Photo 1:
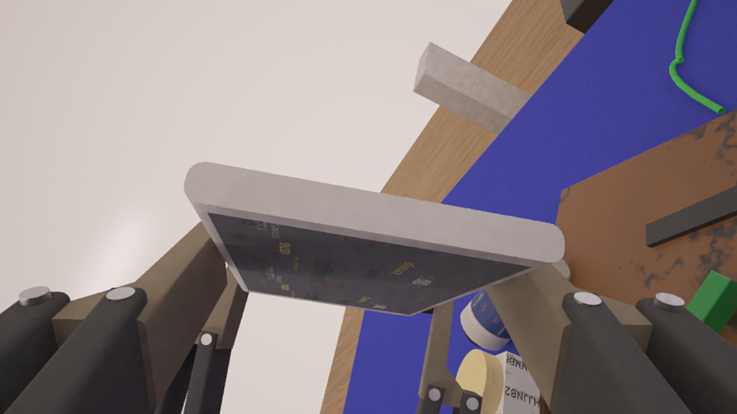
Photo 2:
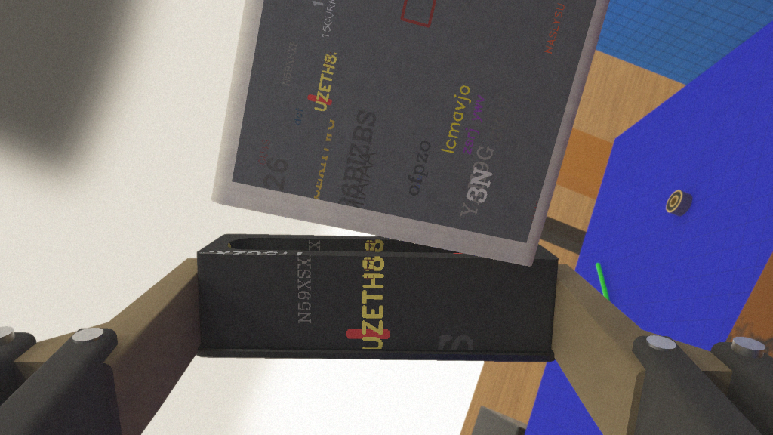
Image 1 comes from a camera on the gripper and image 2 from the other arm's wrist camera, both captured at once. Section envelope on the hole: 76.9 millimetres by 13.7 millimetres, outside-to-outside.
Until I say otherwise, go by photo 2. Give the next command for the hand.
Tilt the gripped object's back end 11.9 degrees left, pivoting on its tip. Turn it 5.7 degrees clockwise, as seen from its back end. Shift the gripped object 19.1 mm away from the camera. Then slide it straight in.
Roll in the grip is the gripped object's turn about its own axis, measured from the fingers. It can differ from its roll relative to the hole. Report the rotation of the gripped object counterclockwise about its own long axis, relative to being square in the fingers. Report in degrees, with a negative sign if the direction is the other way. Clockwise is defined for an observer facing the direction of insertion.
-7.0
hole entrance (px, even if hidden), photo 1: [343, 254]
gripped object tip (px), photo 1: [330, 294]
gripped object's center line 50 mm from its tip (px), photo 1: [345, 272]
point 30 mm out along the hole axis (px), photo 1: [336, 232]
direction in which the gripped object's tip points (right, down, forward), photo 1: [-0.16, 0.31, 0.94]
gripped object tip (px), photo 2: [378, 232]
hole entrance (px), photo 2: [378, 245]
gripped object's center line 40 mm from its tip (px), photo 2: [422, 44]
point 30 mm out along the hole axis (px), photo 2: [380, 127]
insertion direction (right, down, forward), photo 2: [-0.02, 0.98, 0.17]
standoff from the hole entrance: 7.4 mm
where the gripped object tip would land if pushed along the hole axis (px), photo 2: [378, 265]
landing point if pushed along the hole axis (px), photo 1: [332, 297]
